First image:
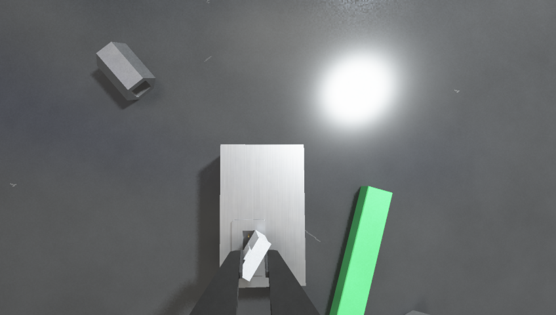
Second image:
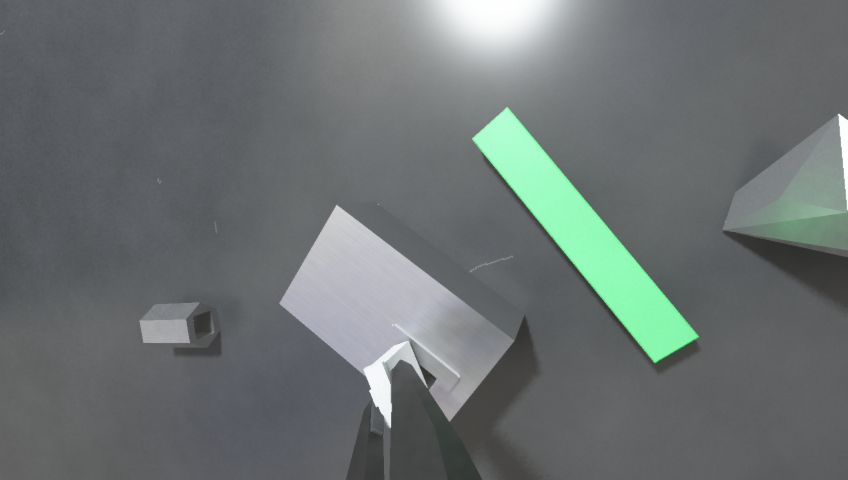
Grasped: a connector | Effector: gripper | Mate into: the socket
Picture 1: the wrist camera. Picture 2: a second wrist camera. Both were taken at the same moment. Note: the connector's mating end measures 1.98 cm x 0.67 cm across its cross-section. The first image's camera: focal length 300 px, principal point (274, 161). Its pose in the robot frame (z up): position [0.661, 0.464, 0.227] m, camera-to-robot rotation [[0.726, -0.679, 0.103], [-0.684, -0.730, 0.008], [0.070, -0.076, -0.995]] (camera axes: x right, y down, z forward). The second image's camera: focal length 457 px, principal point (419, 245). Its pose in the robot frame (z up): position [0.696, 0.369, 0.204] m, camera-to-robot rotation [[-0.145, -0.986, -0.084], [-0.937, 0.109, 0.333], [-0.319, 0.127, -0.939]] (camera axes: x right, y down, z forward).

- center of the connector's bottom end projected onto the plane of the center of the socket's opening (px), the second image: (412, 364)

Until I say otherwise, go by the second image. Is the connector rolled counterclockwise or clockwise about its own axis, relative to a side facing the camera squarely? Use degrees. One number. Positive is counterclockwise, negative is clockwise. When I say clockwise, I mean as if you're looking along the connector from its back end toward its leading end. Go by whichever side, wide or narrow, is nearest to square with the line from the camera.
-26.5

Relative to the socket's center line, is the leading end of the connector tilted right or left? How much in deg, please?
2.0° left

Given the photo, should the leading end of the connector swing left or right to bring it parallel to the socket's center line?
right
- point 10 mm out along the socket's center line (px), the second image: (403, 378)

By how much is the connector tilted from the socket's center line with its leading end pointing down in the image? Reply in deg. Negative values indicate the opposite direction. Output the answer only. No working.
2.5

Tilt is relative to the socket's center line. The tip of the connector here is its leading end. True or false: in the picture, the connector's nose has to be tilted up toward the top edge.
True

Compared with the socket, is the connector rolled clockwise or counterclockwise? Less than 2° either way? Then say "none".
clockwise

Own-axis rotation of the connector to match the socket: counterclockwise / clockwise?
counterclockwise
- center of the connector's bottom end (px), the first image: (251, 247)
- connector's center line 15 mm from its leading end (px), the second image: (398, 380)
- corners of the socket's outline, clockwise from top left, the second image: (396, 345), (437, 378), (427, 392), (387, 359)
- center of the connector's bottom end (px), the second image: (410, 366)
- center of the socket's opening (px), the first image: (248, 247)
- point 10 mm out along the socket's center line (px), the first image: (248, 251)
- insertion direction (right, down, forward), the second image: [0.32, -0.13, 0.94]
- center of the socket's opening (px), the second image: (411, 368)
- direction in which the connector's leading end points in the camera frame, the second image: [0.29, -0.08, 0.95]
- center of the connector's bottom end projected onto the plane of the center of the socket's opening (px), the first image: (251, 246)
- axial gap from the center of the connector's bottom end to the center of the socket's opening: 2 mm

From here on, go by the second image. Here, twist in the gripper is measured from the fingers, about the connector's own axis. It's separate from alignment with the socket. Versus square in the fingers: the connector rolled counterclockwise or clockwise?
clockwise

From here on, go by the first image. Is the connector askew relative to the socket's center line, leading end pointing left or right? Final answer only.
left

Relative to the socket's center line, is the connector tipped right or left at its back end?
right

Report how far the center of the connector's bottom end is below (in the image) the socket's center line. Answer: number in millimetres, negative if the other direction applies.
-1

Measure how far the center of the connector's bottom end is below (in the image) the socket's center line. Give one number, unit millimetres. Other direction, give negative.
-1
